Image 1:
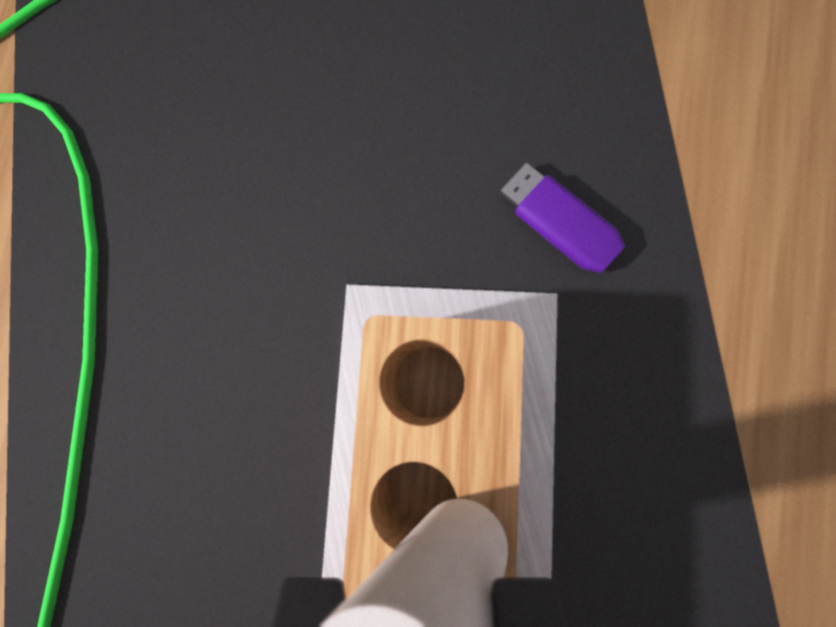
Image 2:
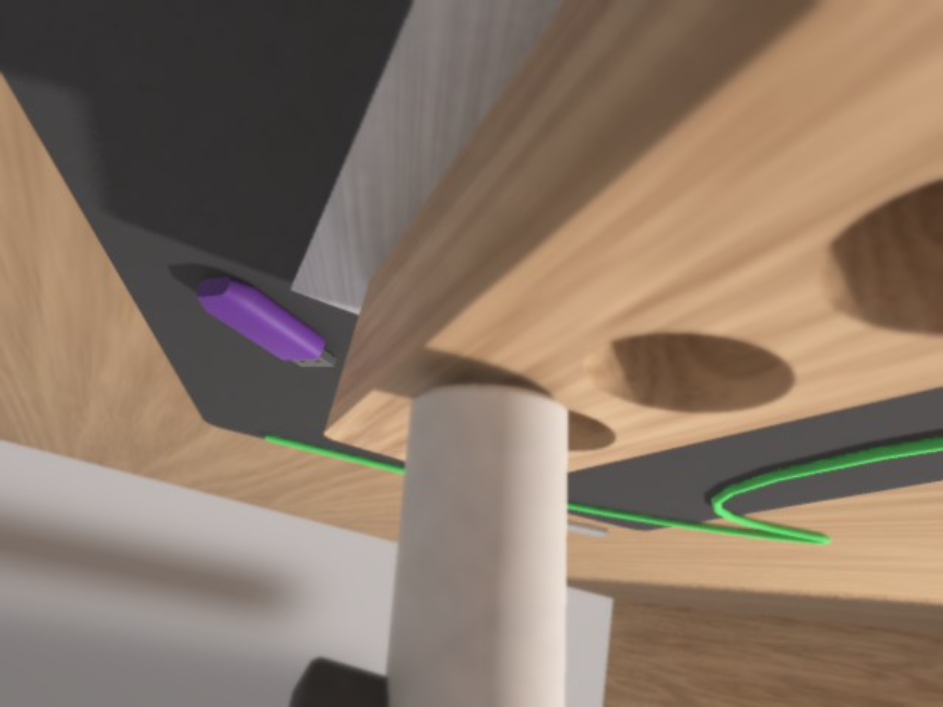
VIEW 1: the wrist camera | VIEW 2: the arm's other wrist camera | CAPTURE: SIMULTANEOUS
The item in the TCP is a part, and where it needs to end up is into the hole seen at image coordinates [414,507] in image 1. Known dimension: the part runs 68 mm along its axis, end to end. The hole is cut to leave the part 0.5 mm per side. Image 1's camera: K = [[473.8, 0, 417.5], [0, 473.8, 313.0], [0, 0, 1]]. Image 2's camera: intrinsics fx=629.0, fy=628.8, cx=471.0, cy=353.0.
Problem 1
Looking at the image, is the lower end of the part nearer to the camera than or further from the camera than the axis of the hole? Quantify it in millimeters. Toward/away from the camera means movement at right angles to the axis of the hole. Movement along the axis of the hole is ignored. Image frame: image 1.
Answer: further, 5.7 mm
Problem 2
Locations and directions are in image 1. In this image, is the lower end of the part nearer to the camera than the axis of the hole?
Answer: no
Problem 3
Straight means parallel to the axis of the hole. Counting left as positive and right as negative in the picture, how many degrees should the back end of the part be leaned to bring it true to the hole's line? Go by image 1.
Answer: -8.9°
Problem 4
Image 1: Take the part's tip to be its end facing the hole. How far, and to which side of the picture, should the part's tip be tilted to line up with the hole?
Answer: 8.9° to the left
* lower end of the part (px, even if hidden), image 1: [463, 544]
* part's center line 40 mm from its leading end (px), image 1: [428, 610]
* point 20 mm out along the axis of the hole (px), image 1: [404, 530]
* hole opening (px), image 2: [542, 428]
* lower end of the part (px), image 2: [489, 404]
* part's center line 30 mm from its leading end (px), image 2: [477, 623]
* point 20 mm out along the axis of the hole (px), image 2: [523, 551]
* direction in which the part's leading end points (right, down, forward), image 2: [0.06, -0.95, 0.32]
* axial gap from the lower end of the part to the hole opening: 1.7 mm
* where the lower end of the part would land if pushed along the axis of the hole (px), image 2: [491, 393]
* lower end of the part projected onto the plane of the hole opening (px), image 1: [463, 542]
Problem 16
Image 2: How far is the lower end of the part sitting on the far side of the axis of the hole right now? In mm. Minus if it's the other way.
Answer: -12.7
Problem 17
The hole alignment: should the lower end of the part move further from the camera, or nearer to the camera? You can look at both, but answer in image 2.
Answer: further
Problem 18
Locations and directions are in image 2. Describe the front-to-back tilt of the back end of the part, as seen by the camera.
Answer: Leaning away from the camera
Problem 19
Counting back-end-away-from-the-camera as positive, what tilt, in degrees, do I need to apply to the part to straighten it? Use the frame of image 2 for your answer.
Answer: -4.8 degrees
